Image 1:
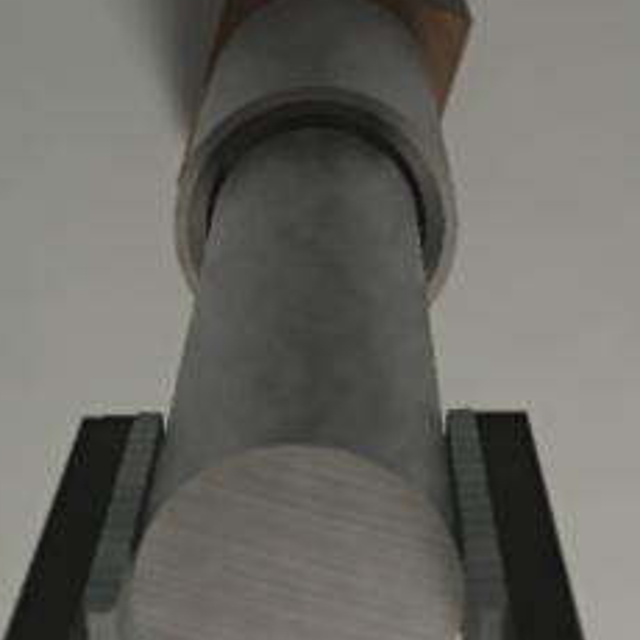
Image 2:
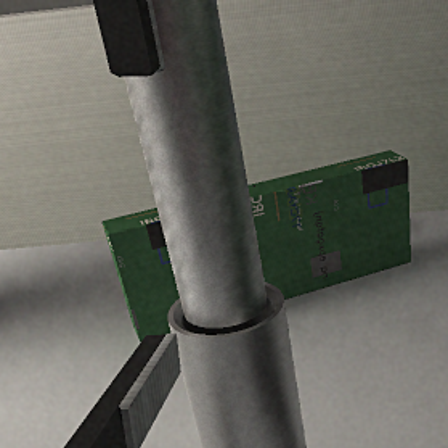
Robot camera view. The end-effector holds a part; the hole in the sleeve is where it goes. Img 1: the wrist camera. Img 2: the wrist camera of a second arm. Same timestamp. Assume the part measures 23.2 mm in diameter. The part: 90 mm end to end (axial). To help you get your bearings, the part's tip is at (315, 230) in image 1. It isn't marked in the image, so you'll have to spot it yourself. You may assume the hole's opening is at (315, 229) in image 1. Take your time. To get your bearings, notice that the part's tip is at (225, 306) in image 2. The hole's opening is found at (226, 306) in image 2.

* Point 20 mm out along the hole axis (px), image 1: (312, 283)
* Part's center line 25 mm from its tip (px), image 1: (311, 300)
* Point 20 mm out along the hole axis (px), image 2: (212, 239)
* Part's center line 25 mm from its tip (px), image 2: (207, 220)
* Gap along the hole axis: 0 mm
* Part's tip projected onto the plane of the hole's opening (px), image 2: (225, 306)
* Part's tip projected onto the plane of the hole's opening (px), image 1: (315, 230)
